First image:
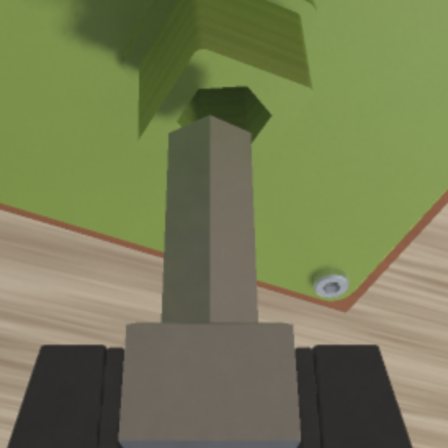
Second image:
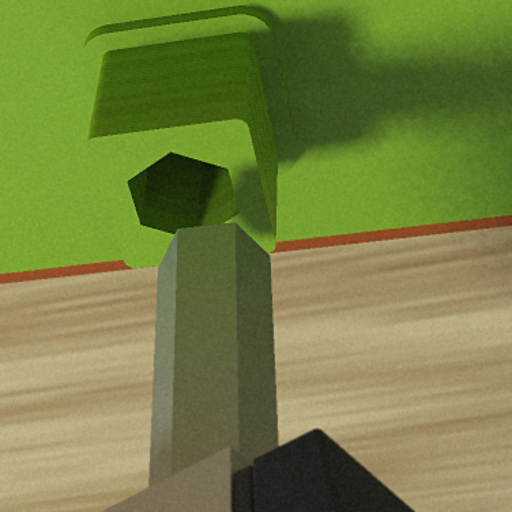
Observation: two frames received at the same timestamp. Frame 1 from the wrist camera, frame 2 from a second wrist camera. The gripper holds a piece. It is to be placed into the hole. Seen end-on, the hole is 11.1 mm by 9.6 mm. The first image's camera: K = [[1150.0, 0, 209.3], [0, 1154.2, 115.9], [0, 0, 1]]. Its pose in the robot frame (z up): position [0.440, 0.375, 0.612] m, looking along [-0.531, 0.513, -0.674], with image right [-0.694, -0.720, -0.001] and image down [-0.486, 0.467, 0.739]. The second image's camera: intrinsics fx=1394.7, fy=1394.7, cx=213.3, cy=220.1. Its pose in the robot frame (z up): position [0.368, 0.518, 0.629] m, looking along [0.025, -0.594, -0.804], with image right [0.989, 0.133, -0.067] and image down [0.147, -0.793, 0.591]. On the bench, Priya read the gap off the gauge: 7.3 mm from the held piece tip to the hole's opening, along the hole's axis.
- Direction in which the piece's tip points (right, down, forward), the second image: [0.00, -0.66, 0.75]
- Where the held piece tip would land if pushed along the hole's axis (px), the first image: x=207, y=102
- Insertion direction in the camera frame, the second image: [0.05, -0.66, 0.75]
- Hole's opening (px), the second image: x=183, y=197
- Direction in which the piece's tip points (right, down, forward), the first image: [0.00, -0.66, 0.75]
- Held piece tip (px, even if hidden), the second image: x=213, y=258
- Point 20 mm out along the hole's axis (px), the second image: x=167, y=354
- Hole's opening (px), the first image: x=224, y=118
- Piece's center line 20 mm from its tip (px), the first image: x=209, y=288
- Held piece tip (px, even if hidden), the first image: x=209, y=147
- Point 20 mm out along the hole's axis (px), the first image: x=234, y=251

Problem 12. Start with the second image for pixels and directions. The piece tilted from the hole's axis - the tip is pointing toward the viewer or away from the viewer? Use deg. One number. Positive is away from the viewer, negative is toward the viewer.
1
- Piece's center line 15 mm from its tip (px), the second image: x=213, y=382

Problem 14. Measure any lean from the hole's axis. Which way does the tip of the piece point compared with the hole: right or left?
Left

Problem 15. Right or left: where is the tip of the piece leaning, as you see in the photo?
left

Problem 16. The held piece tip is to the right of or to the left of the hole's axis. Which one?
Right

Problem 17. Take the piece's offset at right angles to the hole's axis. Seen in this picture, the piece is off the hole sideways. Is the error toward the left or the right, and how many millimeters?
Toward the right, 3.3 mm
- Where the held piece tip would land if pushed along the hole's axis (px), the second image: x=217, y=204

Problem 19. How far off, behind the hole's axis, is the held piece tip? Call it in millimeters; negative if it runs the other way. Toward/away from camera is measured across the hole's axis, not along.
0.6
